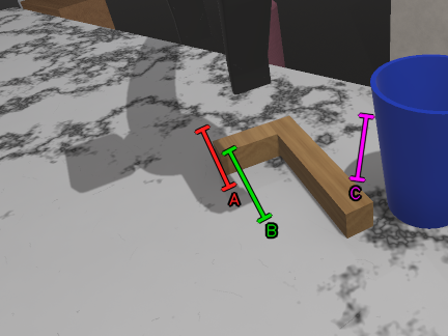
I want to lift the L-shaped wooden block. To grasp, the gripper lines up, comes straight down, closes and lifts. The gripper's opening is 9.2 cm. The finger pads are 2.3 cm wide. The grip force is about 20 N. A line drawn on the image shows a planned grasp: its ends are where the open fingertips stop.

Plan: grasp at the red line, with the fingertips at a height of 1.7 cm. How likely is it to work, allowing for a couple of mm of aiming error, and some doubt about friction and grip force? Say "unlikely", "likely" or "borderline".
likely
